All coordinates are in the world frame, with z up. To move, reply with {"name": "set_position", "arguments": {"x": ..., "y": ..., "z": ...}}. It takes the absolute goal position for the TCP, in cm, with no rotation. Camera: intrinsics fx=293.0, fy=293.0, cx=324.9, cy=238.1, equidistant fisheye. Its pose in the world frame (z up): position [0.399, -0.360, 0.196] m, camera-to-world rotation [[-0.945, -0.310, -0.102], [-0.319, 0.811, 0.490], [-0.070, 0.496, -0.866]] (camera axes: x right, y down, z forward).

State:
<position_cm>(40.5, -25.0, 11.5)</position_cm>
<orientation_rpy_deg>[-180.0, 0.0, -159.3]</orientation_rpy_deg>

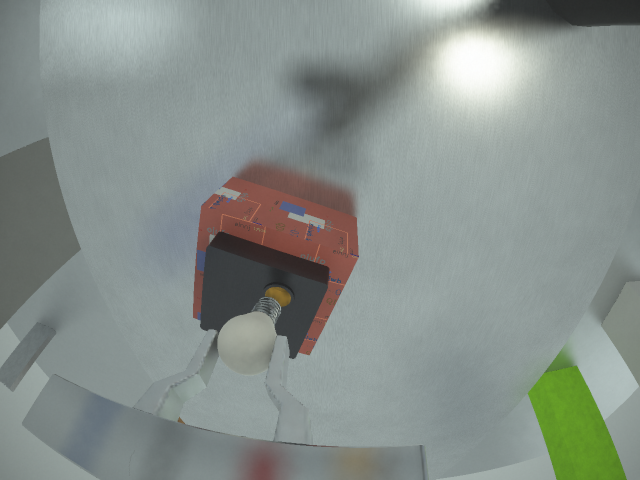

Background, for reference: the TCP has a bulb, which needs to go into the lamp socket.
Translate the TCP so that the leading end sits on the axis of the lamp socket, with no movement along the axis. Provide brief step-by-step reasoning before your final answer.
Now at (40.5, -25.0, 11.5)
Move by (-0.3, 0.3, 0.0)
x: 40.5 - 0.3 = 40.2
y: -25.0 + 0.3 = -24.7
z: 11.5 + 0.0 = 11.5
Answer: {"name": "set_position", "arguments": {"x": 40.2, "y": -24.7, "z": 11.5}}
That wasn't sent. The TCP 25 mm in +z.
{"name": "set_position", "arguments": {"x": 40.5, "y": -25.0, "z": 14.0}}
